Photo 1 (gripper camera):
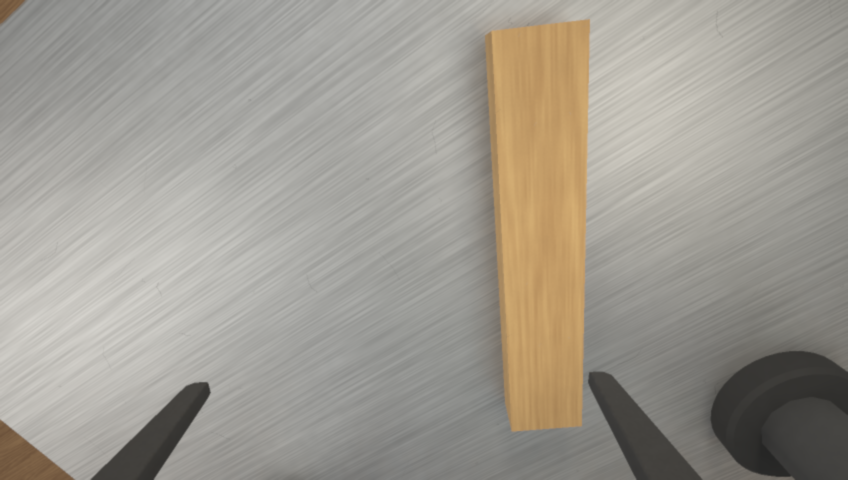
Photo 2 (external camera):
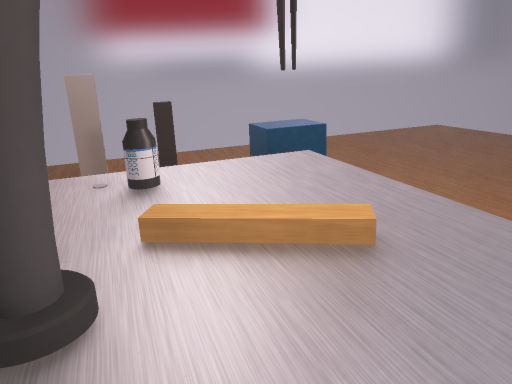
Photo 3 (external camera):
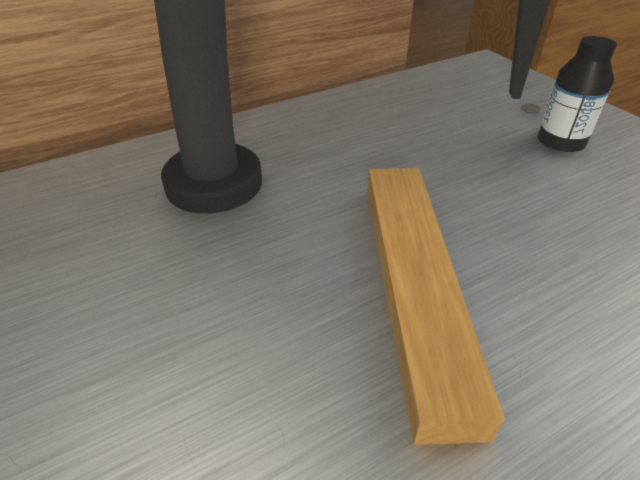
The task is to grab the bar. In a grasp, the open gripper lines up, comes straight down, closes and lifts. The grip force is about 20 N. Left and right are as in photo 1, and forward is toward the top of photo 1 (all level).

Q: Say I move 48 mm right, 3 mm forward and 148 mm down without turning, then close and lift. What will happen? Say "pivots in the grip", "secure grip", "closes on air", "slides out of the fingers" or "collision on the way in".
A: secure grip
